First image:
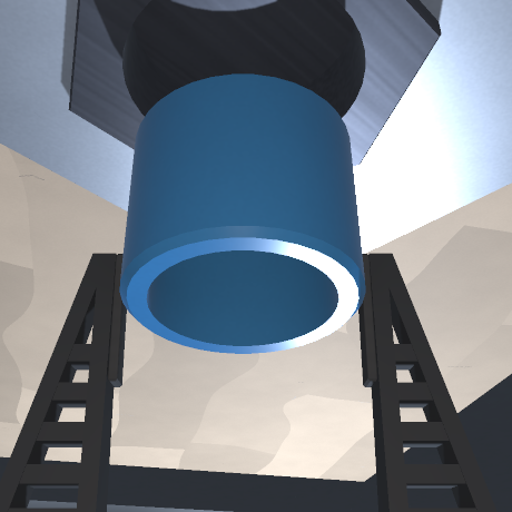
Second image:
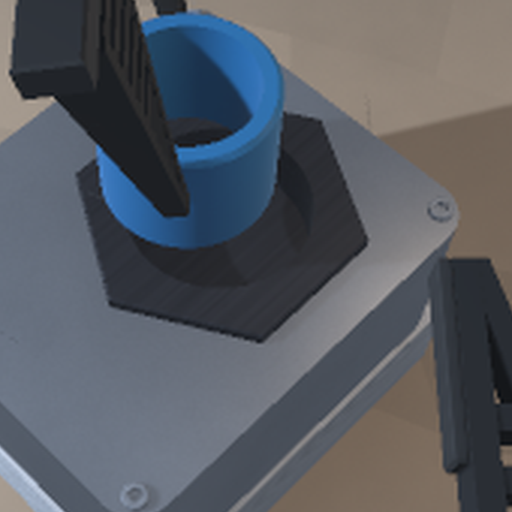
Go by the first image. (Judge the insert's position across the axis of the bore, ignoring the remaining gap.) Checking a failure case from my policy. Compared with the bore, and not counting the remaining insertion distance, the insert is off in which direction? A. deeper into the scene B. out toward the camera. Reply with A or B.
A
